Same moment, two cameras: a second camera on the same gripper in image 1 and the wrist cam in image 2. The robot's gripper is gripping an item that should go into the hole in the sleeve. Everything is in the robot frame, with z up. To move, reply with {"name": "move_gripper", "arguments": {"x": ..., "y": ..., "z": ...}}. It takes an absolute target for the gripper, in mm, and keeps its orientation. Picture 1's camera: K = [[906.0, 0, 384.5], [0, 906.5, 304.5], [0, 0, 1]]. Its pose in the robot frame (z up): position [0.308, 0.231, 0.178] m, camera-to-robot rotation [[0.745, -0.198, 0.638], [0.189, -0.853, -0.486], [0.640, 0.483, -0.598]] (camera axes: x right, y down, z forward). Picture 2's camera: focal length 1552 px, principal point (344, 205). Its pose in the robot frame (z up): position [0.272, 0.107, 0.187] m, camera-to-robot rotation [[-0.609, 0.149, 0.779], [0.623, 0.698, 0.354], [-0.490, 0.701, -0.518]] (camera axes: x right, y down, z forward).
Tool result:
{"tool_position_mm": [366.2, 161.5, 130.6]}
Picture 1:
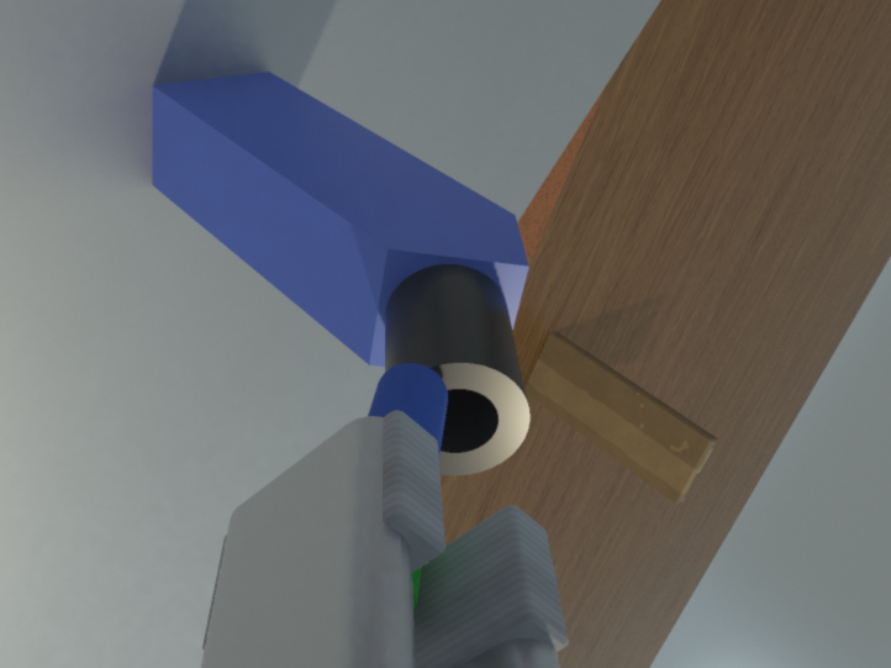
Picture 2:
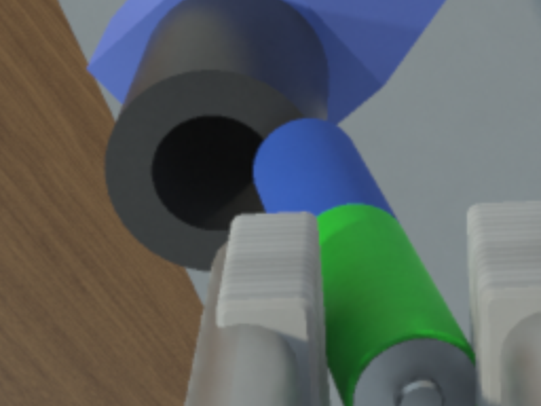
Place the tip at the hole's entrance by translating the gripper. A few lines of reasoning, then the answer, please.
Now at [366.2, 161.5, 130.6]
Move by [6.9, -4.6, 4.1]
x: 366.2 + 6.9 = 373.1
y: 161.5 - 4.6 = 156.9
z: 130.6 + 4.1 = 134.7
Final answer: {"name": "move_gripper", "arguments": {"x": 373.1, "y": 156.9, "z": 134.7}}
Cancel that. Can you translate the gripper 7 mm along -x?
{"name": "move_gripper", "arguments": {"x": 359.2, "y": 161.5, "z": 130.6}}
